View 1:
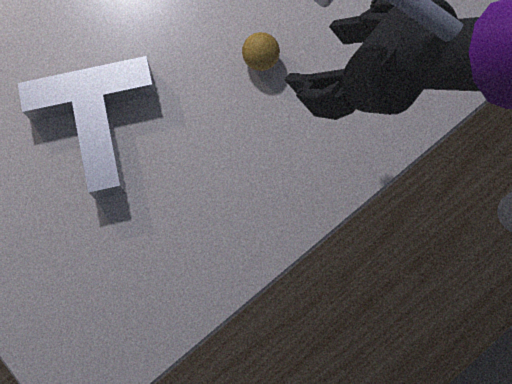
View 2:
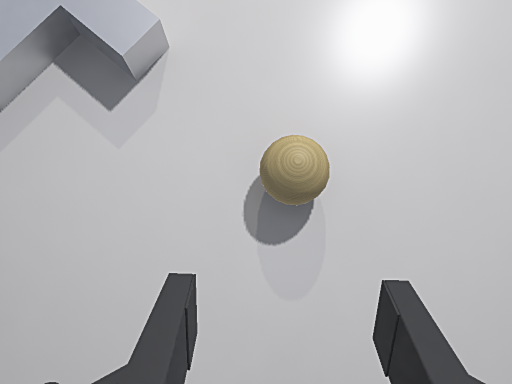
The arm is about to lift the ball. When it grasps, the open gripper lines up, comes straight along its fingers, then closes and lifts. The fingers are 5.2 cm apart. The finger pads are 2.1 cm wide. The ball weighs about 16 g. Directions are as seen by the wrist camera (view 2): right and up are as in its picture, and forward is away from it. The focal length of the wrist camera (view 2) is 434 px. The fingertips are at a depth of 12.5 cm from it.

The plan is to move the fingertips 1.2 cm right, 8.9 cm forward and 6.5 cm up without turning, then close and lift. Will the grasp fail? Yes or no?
Yes

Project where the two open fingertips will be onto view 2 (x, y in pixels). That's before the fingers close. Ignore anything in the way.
(244, 126) and (350, 129)
